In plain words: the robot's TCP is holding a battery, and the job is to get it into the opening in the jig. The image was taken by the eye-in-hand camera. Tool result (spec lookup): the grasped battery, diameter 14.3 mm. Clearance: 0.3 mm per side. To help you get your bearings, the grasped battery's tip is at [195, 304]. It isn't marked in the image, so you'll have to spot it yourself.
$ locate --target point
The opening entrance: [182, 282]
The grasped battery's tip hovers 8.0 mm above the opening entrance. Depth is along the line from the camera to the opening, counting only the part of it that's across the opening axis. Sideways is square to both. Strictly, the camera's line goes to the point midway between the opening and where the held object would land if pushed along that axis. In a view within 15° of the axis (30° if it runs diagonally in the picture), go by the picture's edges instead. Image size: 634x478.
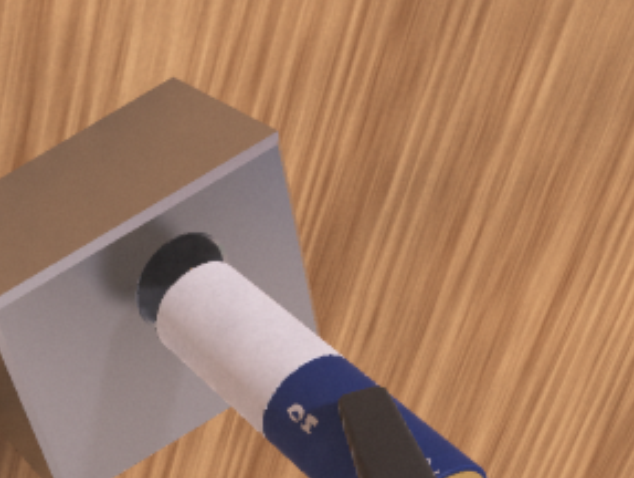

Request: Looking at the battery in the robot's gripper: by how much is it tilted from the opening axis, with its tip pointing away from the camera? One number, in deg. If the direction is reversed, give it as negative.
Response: -8

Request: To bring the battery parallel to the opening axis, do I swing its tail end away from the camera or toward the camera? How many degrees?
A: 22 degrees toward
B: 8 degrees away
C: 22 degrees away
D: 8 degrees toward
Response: D

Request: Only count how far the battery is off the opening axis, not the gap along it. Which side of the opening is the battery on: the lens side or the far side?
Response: the lens side

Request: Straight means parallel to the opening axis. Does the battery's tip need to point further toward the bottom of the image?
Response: Yes

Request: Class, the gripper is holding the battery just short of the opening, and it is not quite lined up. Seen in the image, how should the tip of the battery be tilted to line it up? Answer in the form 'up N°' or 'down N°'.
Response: down 3°
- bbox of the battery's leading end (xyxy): [153, 260, 237, 346]
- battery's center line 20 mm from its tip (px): [282, 379]
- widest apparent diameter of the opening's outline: 102 px
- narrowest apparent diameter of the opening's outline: 74 px
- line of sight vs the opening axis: 41 degrees
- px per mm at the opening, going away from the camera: 5.0
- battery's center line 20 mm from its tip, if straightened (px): [276, 365]
